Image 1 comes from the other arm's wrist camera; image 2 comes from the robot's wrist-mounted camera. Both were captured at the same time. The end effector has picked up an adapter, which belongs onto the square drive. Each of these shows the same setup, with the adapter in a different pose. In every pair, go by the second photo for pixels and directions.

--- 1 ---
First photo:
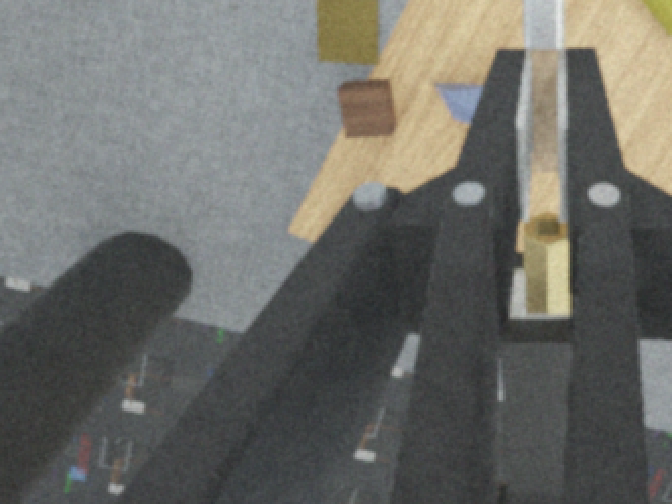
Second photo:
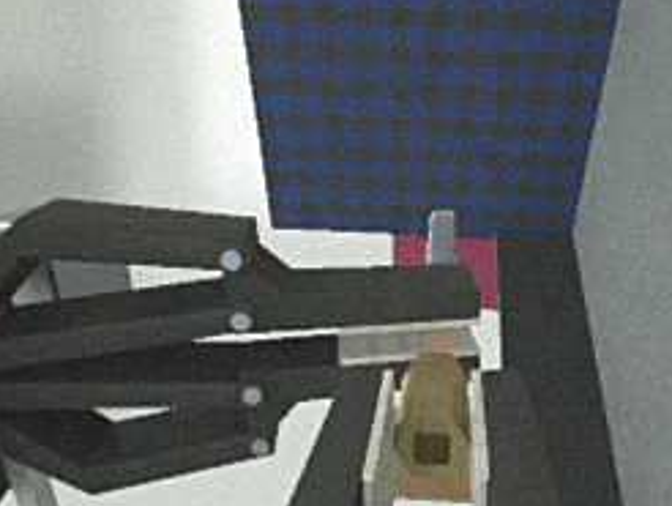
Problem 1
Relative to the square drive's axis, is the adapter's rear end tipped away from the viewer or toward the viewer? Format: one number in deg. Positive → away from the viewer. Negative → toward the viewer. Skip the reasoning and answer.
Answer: 0
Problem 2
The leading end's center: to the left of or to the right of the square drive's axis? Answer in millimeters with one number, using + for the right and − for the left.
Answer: 0.0
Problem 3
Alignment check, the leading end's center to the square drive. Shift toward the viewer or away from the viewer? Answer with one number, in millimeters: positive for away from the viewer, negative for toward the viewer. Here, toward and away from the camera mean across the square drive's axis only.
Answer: 0.0

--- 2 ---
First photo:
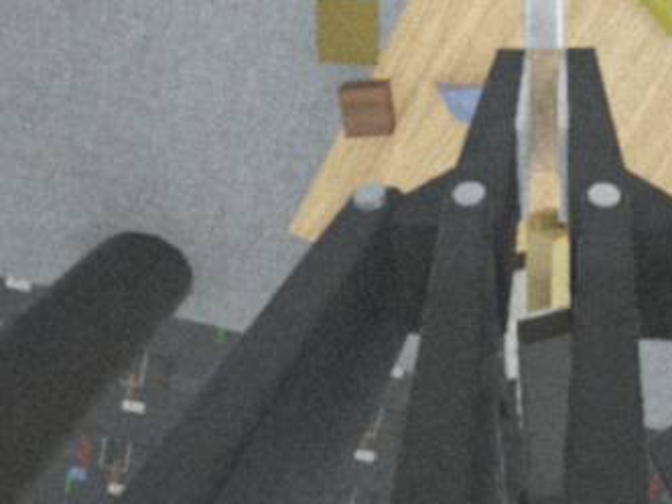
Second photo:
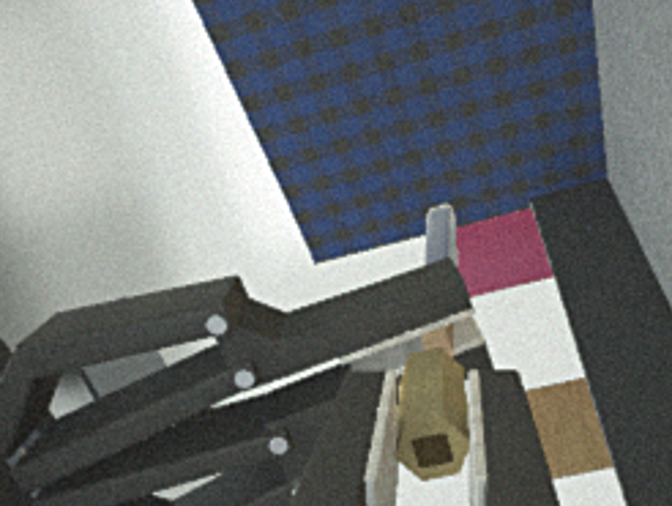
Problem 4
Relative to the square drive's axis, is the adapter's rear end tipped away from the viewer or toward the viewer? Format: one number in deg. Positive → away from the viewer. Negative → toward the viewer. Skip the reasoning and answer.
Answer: 2
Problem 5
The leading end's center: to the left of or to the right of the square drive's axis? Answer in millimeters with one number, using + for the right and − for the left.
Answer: -1.3
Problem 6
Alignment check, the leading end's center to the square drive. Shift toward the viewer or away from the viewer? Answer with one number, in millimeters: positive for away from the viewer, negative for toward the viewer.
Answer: 0.6

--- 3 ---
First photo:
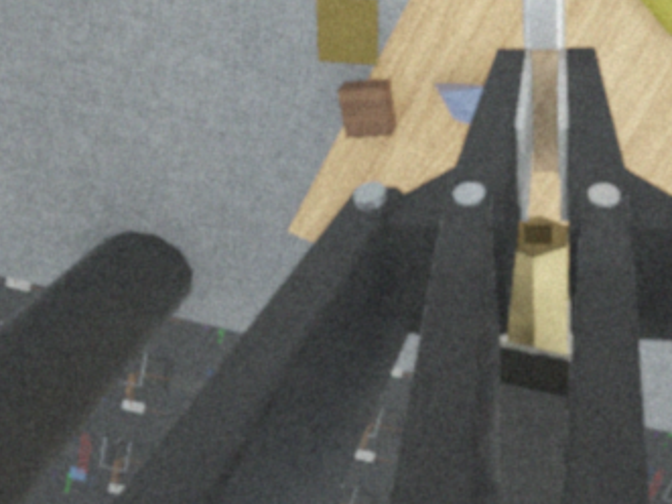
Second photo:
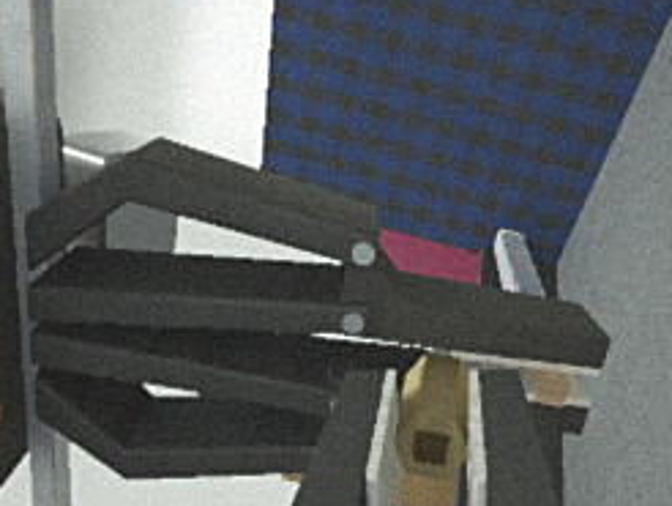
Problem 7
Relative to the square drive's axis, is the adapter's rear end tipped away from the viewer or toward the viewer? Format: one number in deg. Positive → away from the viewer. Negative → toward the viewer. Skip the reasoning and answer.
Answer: -1
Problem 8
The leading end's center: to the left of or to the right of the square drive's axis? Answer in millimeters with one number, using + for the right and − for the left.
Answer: -24.8
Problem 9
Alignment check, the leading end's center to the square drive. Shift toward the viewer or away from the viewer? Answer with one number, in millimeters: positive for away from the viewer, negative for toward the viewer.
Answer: 7.3

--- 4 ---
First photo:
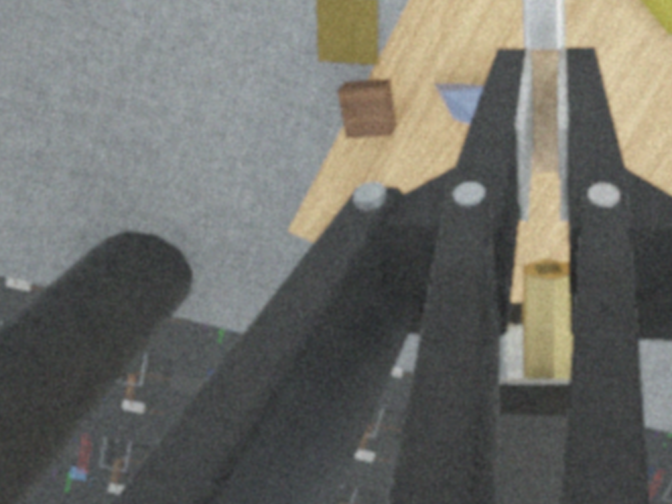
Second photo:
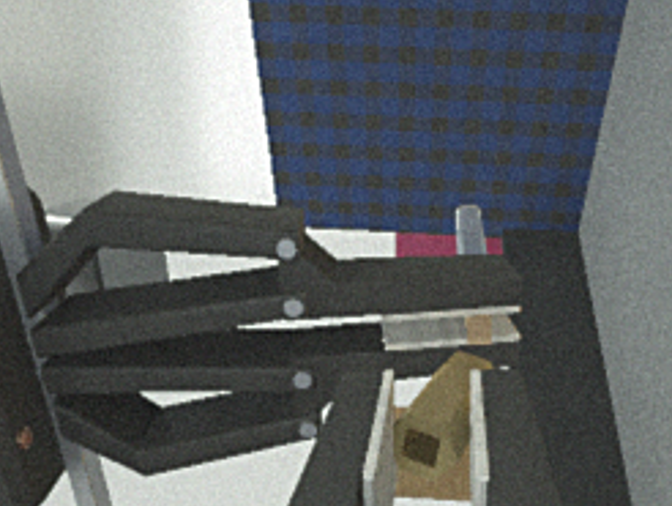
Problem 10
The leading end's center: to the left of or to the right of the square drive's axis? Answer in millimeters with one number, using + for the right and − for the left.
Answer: -3.4

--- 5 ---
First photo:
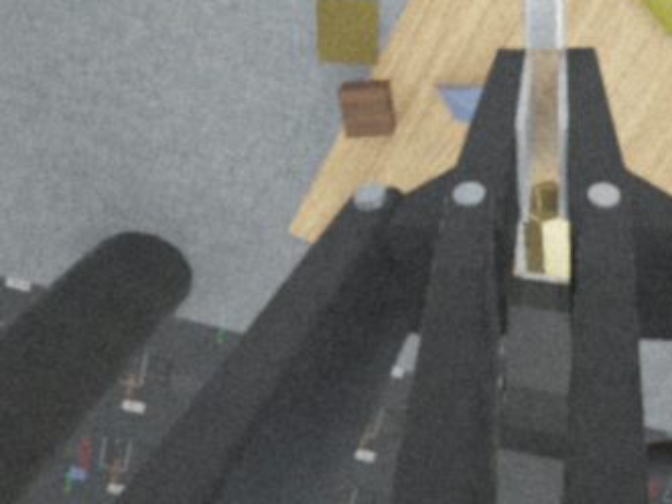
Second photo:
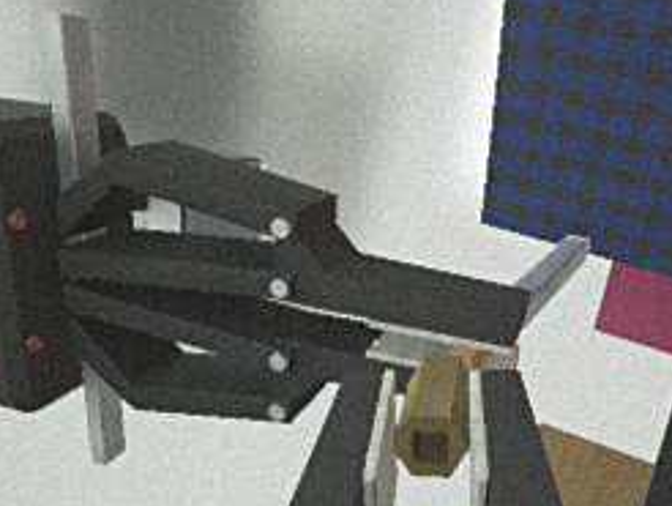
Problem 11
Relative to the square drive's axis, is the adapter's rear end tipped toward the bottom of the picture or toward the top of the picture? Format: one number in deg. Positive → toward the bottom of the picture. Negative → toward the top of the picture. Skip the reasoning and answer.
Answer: 1
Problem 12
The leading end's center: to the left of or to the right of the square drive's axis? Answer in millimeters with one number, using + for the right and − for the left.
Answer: 0.0
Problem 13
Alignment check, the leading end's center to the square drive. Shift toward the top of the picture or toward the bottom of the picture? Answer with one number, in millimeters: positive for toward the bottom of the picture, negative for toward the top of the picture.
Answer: 0.0

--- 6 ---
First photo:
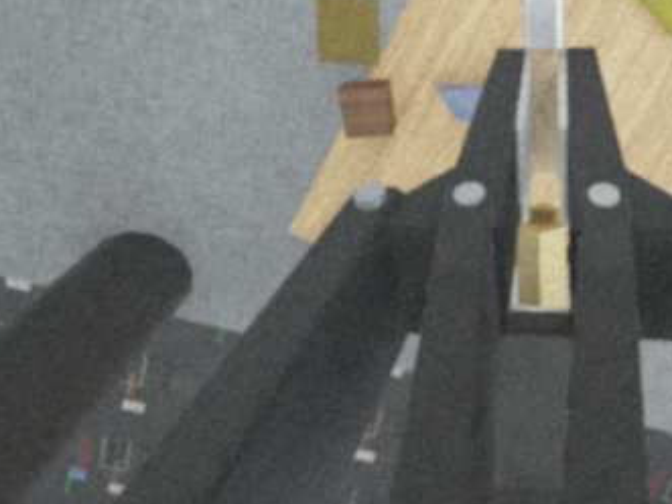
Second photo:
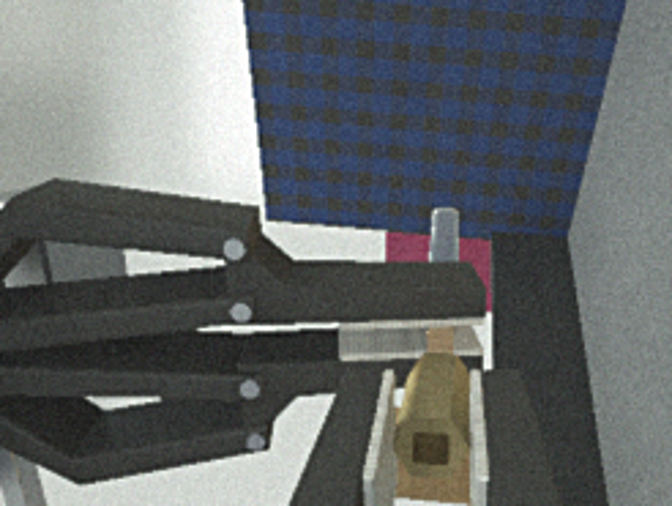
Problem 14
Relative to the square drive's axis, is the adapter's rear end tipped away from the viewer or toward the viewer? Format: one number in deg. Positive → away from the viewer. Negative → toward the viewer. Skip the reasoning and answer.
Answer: 0
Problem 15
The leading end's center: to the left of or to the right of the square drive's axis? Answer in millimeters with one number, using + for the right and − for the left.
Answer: 0.2
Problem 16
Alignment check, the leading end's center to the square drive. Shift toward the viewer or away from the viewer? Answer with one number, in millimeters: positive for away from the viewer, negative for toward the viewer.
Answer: -1.6
